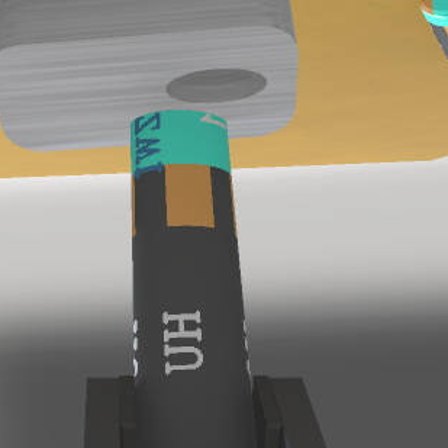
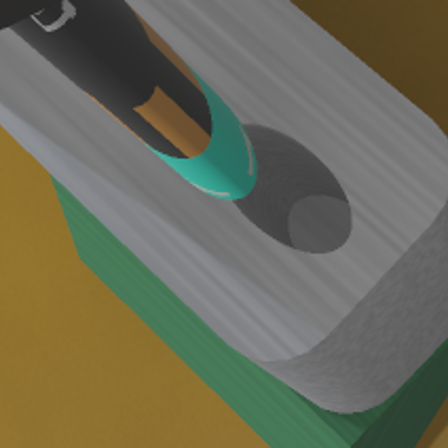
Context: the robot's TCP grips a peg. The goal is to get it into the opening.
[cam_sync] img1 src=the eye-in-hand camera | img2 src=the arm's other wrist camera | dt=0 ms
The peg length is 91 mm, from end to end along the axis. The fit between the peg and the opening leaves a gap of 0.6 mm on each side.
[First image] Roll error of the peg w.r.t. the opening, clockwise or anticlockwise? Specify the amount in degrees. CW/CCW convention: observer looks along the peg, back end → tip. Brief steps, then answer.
Across its tip, its midline runs from (136, 121) to (220, 121)
Matched to the opening, that would run from (136, 124) to (220, 118)
So it's rolled about 6° clockwise
So: 6° clockwise

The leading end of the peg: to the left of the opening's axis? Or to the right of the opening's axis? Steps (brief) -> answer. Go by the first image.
Tip at (178, 121), opening at (216, 86)
Gap along the axis ≈ 6.6 mm
Pushed straight in, it lands at (177, 95)
Its miss has a component of 39.7 px to the left
Scale that way ≈ 5.27 px/mm
Offset = 39.7 / 5.27 = 7.5 mm
So: Left

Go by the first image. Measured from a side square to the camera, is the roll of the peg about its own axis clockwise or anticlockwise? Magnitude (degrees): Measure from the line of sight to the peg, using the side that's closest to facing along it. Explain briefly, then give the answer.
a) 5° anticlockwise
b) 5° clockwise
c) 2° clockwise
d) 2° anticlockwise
Across its tip, its midline runs from (136, 121) to (220, 121)
Square to the camera, that would run from (136, 123) to (220, 118)
So it's rolled about 5° clockwise
So: b

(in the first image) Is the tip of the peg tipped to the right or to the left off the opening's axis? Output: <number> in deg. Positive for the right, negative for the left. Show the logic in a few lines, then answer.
Tip at (178, 121)
50 mm back along its center line: (191, 359)
If it were straight, that would be at (191, 359)
The difference has a component of 0.0 px to the left
At about 6.39 px/mm, that's 0.0 / 6.39 = 0.0 mm
Its back end leans asin(0.0 / 50) = 0° that way
So: 0

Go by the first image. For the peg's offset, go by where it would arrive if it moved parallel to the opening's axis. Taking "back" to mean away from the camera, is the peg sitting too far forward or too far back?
too far back

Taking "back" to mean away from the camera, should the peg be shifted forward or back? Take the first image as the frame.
forward
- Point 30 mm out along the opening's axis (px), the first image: (227, 213)
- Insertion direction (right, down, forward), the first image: [0.00, -0.79, 0.61]
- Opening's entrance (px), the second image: (282, 187)
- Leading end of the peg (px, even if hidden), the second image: (201, 137)
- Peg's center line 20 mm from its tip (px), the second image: (123, 64)
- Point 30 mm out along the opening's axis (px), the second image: (174, 82)
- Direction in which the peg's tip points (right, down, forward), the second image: [0.46, 0.10, 0.88]
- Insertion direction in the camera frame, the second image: [0.46, 0.10, 0.88]
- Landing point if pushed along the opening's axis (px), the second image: (223, 158)
